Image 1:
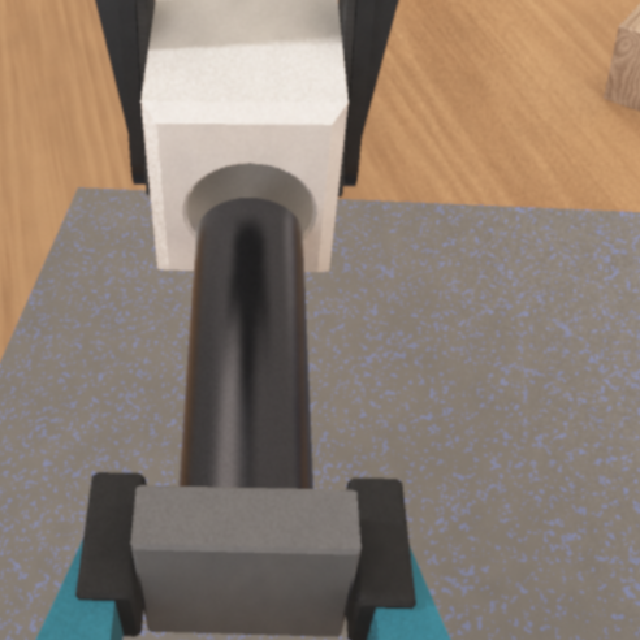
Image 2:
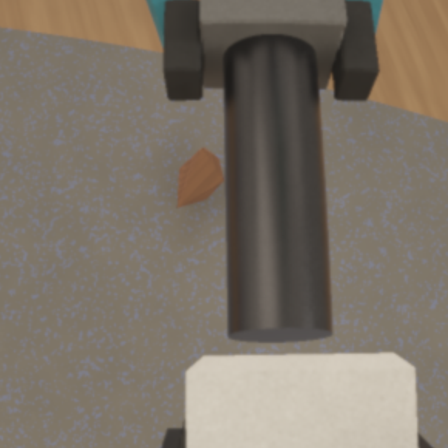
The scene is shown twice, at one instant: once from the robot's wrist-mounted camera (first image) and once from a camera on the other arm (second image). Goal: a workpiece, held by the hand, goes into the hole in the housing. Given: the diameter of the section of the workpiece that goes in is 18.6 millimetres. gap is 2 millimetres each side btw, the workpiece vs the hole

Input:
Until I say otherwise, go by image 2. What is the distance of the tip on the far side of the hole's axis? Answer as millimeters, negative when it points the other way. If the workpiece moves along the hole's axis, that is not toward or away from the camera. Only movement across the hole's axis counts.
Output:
0

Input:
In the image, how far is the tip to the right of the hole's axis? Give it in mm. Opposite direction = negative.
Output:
0
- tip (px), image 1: [249, 236]
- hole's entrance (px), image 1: [249, 213]
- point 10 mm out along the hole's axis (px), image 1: [249, 254]
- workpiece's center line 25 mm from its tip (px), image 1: [247, 352]
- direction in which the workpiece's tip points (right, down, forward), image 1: [0.03, -0.75, 0.67]
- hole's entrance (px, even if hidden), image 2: [281, 367]
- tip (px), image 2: [280, 335]
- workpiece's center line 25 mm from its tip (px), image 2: [276, 200]
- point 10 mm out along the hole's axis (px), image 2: [279, 311]
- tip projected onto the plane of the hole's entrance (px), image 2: [281, 367]
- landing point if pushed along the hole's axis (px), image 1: [249, 213]
